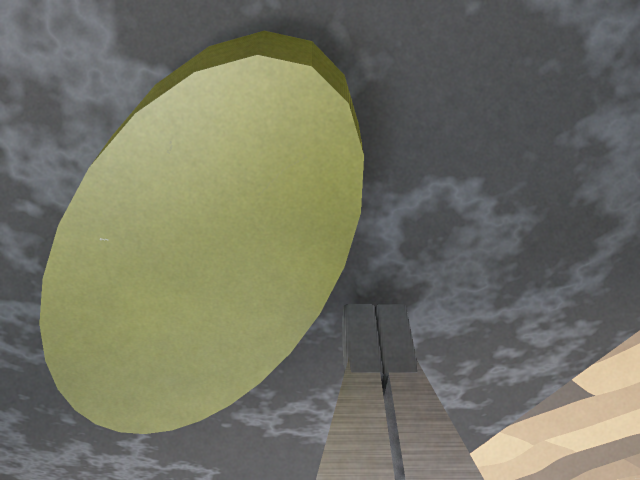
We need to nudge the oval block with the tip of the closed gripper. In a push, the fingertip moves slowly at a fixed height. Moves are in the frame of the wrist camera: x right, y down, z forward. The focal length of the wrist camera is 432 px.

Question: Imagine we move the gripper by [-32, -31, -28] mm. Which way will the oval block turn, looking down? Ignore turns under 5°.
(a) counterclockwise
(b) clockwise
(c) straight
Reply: a

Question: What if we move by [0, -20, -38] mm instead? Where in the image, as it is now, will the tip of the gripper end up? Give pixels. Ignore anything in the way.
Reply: [396, 249]
